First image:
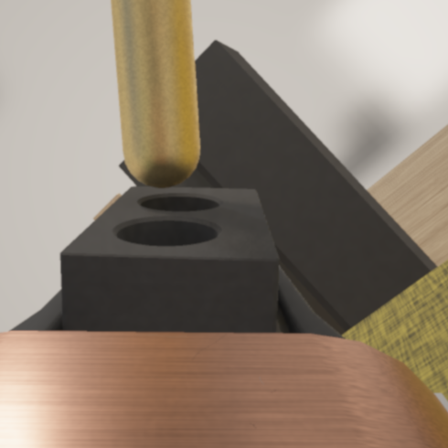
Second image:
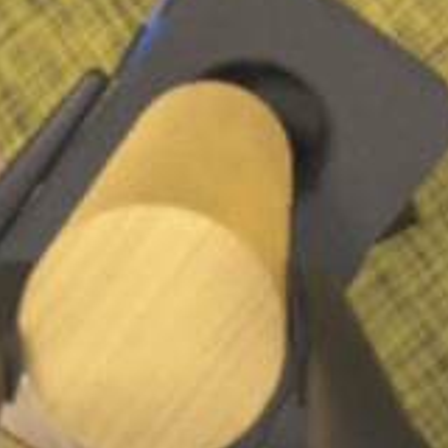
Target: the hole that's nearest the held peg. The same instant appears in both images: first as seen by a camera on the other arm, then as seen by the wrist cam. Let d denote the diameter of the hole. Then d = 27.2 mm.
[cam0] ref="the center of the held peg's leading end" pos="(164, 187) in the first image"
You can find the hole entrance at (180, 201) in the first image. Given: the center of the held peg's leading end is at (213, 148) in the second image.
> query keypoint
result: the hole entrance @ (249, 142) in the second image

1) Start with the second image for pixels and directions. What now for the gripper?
Tilt the held peg's rear end 2.2° right and 4.8° toward the bottom of the picture, pivoting on its tip. Shift the held peg 0.0060 m right. Then push it straight in.
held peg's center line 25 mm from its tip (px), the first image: (159, 112)
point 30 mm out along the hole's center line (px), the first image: (180, 113)
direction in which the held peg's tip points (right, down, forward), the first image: [0.06, 0.99, 0.11]
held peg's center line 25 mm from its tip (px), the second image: (202, 179)
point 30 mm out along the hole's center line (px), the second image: (249, 195)
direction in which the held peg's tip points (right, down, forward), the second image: [0.06, -0.08, 0.99]
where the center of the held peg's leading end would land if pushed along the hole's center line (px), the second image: (214, 140)
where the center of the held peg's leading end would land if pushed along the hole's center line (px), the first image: (164, 203)
